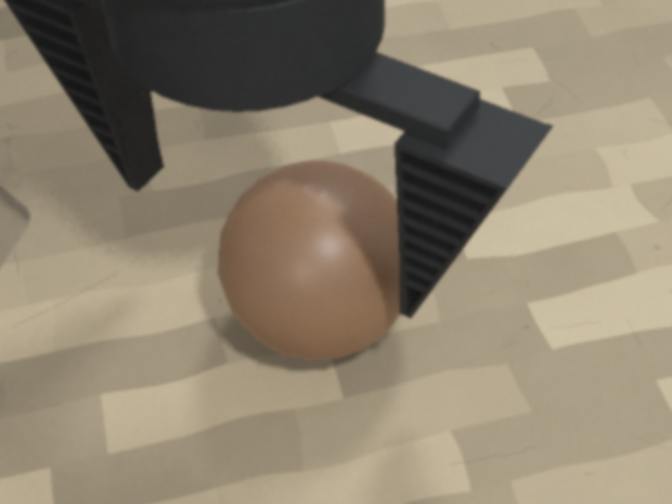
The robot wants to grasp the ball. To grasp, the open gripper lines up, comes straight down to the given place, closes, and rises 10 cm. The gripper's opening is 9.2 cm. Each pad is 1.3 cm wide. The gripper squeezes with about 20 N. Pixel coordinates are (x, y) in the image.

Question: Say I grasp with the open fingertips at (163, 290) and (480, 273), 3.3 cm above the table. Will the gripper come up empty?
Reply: No.
